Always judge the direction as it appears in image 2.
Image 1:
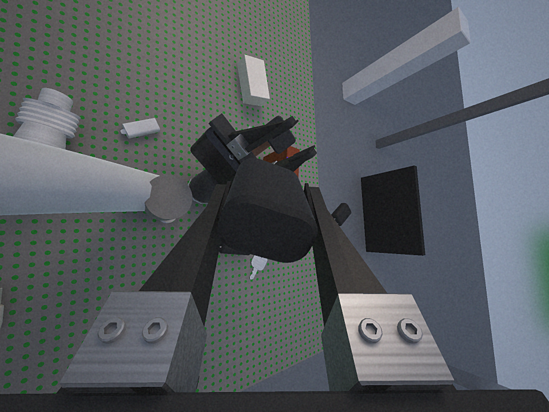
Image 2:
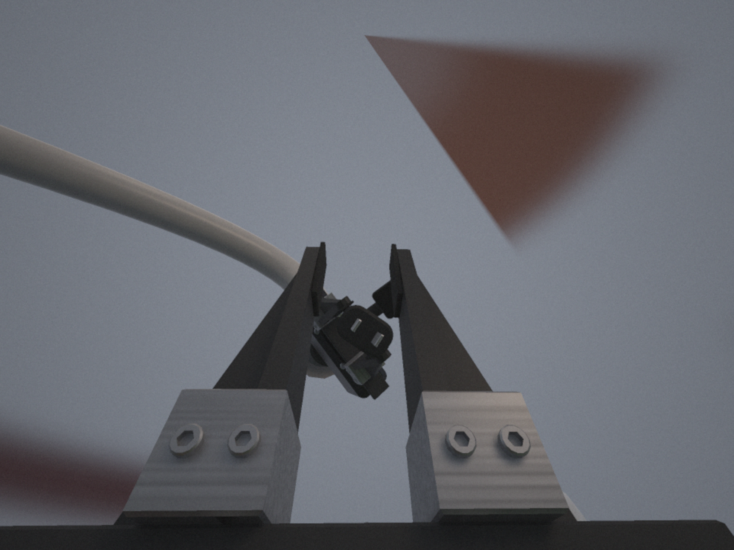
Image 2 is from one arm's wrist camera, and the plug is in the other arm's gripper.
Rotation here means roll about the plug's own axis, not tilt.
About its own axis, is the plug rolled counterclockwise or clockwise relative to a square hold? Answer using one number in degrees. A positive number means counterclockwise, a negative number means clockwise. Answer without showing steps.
19

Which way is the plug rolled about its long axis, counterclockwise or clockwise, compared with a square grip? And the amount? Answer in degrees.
counterclockwise, 19°
